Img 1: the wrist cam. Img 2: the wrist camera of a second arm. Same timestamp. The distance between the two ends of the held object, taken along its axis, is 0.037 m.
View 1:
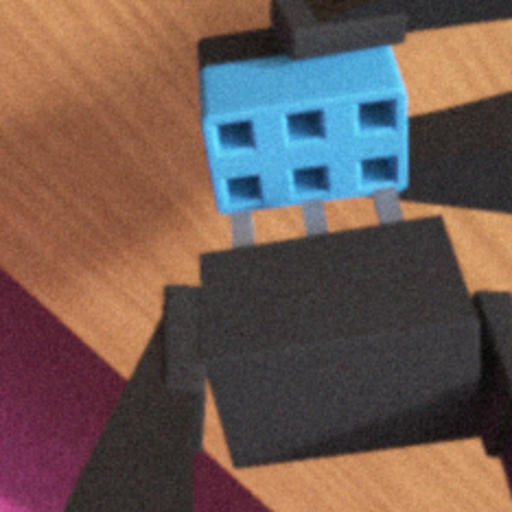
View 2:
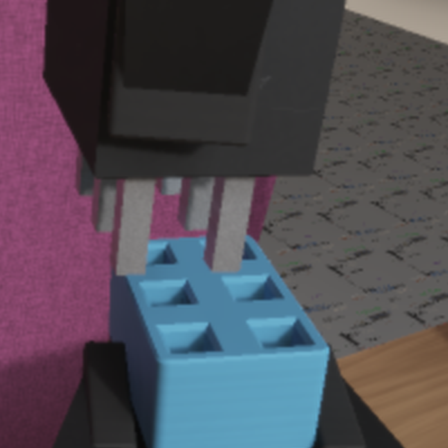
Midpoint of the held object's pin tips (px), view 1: x=316, y=234
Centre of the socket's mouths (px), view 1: x=307, y=156
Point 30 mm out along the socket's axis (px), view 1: x=329, y=278
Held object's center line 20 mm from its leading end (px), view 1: x=331, y=316
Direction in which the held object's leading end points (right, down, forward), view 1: [0.00, -0.64, 0.77]
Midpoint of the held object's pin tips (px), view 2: x=150, y=225
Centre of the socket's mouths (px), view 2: x=210, y=290
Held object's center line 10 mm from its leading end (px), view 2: x=158, y=155
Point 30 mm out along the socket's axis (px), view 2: x=229, y=80
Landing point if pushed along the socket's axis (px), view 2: x=146, y=293
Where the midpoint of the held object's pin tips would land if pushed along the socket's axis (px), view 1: x=309, y=195
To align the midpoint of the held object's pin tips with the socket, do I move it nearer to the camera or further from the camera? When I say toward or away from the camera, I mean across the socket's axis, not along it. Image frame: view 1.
Nearer
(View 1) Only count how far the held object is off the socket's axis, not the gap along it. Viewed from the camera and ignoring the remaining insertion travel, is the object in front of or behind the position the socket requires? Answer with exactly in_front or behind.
behind
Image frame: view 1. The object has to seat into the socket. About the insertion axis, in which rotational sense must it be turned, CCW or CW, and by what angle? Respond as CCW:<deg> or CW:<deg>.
CW:2
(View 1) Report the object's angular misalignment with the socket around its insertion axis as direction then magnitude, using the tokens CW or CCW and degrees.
CCW 2
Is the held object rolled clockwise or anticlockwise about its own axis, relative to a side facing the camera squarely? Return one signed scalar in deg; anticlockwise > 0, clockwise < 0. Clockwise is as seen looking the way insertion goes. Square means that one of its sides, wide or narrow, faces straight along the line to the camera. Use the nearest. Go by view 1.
-1
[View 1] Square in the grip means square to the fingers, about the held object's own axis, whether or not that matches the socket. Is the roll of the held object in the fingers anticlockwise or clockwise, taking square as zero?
Anticlockwise
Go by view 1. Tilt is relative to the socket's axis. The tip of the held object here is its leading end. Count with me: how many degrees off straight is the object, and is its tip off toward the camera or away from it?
3 degrees, away from the camera.
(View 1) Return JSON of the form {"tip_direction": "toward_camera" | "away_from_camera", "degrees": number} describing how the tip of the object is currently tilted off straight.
{"tip_direction": "away_from_camera", "degrees": 3}
